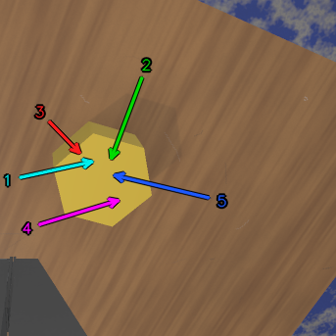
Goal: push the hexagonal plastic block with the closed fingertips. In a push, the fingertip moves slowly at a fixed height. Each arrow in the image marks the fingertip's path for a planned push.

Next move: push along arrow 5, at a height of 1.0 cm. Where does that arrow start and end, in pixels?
From [208, 197] to [115, 175]

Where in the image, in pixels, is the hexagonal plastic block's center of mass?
[100, 173]

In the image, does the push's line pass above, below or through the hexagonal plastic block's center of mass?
Through it

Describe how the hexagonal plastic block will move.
It slides along with almost no turn.
